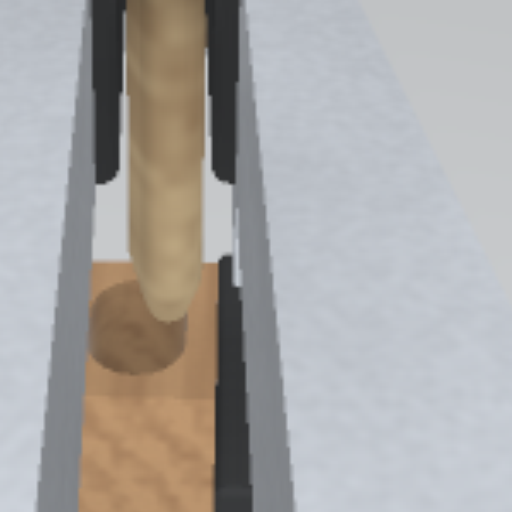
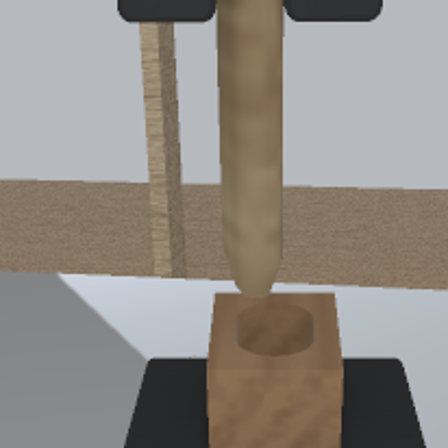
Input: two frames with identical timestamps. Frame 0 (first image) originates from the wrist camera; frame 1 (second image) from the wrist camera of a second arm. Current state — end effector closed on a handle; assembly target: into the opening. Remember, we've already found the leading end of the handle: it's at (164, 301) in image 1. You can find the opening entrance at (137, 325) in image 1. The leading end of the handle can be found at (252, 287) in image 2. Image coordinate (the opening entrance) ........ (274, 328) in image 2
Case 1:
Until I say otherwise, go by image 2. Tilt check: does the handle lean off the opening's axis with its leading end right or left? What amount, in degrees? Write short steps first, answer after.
Leading end at (252, 287)
20 mm back along its center line: (250, 93)
If it were straight, that would be at (250, 93)
The difference has a component of 0.0 px left
At about 10.79 px/mm, that's 0.0 / 10.79 = 0.0 mm
Its tail end leans asin(0.0 / 20) = 0° that way
=> 0°
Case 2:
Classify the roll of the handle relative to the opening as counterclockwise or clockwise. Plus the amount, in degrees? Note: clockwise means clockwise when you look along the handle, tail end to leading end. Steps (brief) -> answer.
Across its leading end, its midline runs from (239, 290) to (265, 285)
Matched to the opening, that would run from (238, 287) to (266, 287)
So it's rolled about 22° counterclockwise
=> 22° counterclockwise
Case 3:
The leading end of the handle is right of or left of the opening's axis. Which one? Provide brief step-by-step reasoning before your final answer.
Leading end at (252, 287), opening at (274, 328)
Gap along the axis ≈ 3.9 mm
Pushed straight in, it lands at (252, 321)
Its miss has a component of 21.9 px left
Scale that way ≈ 9.63 px/mm
Offset = 21.9 / 9.63 = 2.3 mm
=> left
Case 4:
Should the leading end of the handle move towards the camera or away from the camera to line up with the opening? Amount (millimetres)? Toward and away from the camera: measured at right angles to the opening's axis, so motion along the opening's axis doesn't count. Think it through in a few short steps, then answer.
Image 2: leading end at (252, 287), opening at (274, 328)
Image 1: leading end at (164, 301), opening at (137, 325)
Let g be the gap along the axis, d the offset away from image 2's camera, and s the offset to the right in image 2
s ≈ -2.3 mm
In image 2 it looks 4.1 mm out along the axis: 0.88 g + 0.48 d + 0.01 s = 4.1
In image 1 it looks 1.8 mm out along the axis: 0.76 g - 0.65 d + 0.03 s = 1.8
Solving: g = 3.8 mm, d = 1.6 mm
=> 1.6 mm towards
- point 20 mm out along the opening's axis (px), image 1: (136, 123)
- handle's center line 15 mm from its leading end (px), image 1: (165, 147)
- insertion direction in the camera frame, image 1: [-0.01, 0.91, 0.41]
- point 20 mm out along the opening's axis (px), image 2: (274, 139)
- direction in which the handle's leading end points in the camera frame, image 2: [0.00, 0.86, 0.51]
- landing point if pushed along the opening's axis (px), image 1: (164, 339)
